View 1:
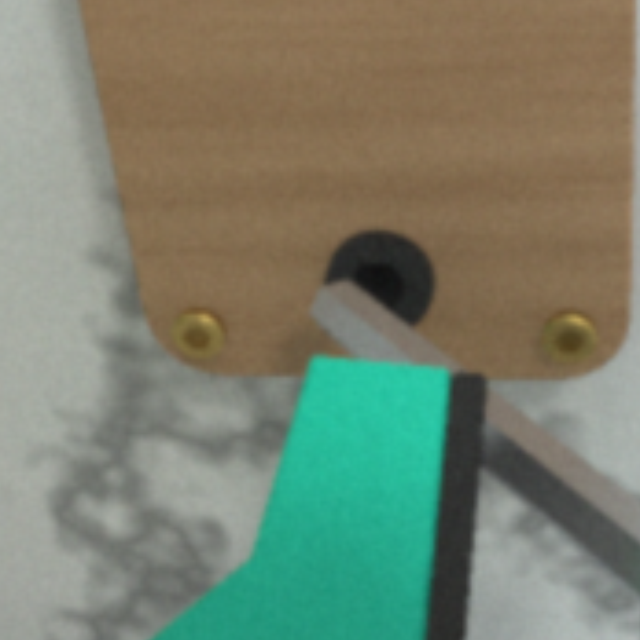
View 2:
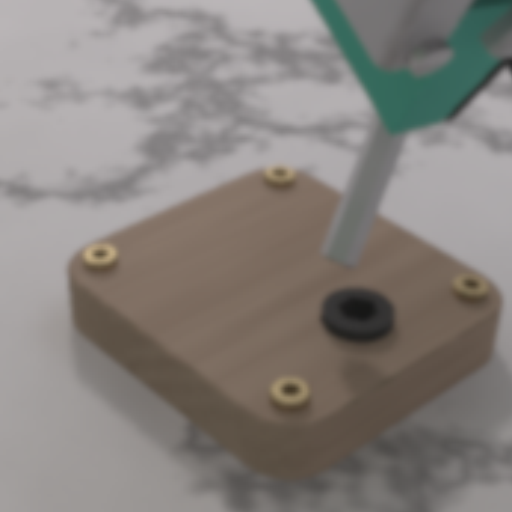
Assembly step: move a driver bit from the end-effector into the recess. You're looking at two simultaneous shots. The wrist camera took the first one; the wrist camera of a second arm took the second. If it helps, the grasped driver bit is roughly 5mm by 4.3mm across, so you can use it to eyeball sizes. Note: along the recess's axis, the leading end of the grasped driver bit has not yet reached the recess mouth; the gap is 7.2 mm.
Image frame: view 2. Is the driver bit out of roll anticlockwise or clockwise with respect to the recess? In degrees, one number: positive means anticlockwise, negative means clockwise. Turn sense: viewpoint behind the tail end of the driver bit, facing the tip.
-1
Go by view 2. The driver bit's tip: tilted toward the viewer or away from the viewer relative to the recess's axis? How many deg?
31° toward
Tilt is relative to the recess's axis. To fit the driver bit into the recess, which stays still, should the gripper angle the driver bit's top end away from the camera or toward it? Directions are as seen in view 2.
Angle the top end 31 degrees toward the camera.
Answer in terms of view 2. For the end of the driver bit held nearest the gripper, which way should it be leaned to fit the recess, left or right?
left
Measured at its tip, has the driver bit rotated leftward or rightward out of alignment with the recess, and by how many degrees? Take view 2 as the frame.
Leftward, 16°
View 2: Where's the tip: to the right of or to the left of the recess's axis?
Left
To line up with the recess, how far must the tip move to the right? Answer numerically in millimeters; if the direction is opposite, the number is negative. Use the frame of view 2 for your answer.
3.4
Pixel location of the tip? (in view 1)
[335, 305]
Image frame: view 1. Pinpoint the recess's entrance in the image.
[378, 288]
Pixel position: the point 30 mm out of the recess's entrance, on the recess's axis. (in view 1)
[314, 490]
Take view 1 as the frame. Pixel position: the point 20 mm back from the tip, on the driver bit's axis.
[440, 390]
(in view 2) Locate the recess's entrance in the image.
[358, 309]
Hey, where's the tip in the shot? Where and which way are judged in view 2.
[337, 262]
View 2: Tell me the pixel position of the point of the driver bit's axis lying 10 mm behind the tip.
[365, 190]
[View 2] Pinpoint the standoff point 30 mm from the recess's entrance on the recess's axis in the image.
[378, 106]
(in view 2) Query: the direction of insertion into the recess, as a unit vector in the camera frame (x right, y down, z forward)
[-0.02, 0.69, 0.72]
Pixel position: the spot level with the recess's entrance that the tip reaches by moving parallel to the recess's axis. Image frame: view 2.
[333, 307]
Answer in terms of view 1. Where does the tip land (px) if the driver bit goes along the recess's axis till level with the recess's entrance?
[350, 265]
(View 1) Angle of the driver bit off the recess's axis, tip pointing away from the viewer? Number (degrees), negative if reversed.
21
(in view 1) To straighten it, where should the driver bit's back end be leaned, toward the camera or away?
It should be leaned away from the camera.
